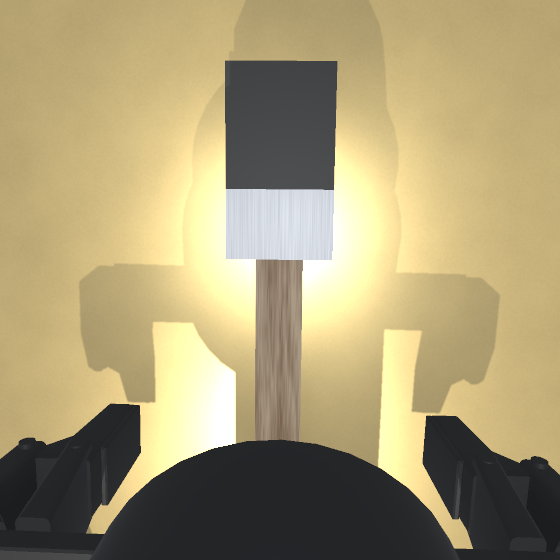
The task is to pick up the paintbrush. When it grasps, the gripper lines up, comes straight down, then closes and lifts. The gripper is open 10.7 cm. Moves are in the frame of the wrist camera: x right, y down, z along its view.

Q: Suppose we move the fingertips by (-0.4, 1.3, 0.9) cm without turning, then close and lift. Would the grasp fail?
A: Yes.

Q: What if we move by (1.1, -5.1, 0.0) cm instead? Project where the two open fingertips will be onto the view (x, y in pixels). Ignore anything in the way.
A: (169, 293) and (452, 302)

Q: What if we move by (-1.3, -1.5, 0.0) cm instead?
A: (107, 390) and (389, 400)
